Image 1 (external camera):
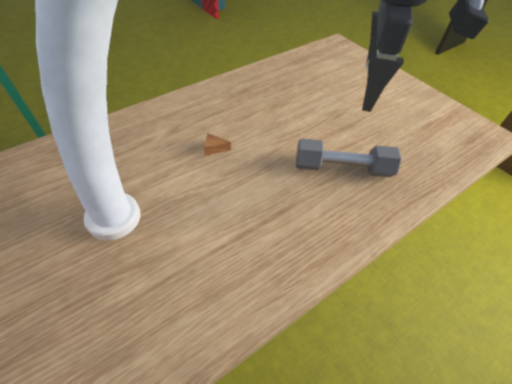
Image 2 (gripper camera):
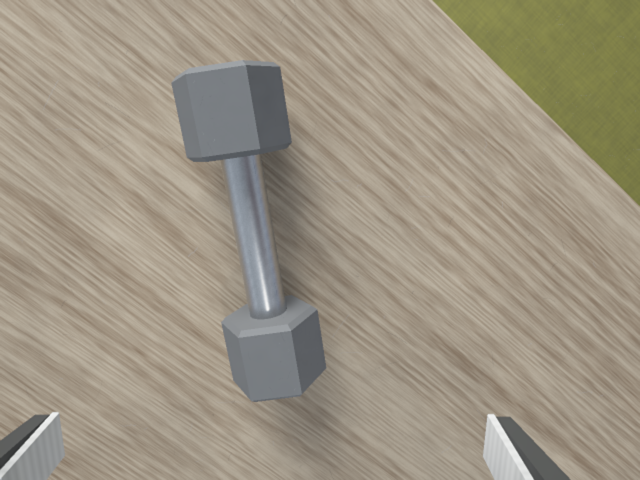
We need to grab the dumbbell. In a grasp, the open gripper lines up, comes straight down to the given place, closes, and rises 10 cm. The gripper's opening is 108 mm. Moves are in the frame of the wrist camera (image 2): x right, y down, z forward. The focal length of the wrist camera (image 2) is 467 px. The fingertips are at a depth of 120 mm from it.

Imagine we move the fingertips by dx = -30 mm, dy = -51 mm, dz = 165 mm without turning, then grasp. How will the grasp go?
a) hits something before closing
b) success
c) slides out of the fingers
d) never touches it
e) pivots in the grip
c

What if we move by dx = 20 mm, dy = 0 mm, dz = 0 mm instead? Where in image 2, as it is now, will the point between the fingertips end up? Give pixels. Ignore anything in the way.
[352, 434]

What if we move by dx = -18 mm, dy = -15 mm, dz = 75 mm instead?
[249, 322]

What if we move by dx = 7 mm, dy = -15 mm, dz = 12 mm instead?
[302, 364]

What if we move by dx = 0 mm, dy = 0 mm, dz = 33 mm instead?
[285, 392]
